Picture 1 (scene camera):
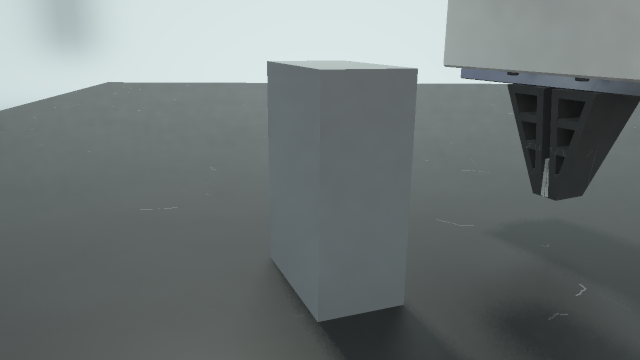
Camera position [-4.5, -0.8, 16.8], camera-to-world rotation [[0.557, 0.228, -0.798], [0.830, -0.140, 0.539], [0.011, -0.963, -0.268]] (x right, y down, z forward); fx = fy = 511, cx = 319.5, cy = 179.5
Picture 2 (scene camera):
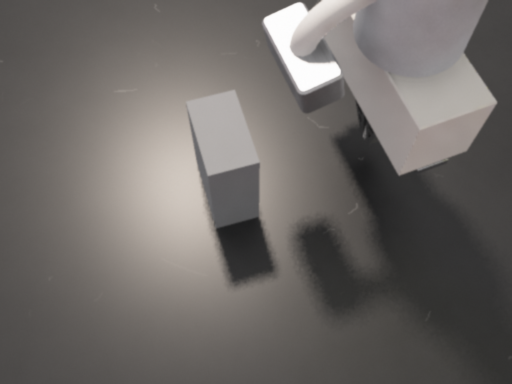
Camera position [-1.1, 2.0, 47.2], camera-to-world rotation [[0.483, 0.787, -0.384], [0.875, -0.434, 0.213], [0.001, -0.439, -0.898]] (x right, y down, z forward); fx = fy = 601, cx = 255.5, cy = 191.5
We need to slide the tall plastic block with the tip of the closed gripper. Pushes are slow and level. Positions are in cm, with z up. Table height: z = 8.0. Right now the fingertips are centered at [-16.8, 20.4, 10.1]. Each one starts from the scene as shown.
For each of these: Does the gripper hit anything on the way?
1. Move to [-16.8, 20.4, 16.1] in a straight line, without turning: No.
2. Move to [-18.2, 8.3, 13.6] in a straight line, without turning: Yes.
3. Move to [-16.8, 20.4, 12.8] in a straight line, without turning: No.
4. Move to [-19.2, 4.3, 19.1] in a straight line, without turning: Yes.
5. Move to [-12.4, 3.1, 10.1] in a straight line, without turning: Yes.
